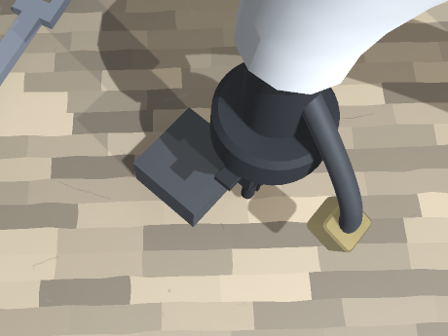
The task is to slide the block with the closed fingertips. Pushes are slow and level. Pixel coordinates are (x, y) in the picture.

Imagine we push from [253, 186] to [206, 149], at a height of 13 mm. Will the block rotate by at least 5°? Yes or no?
Yes
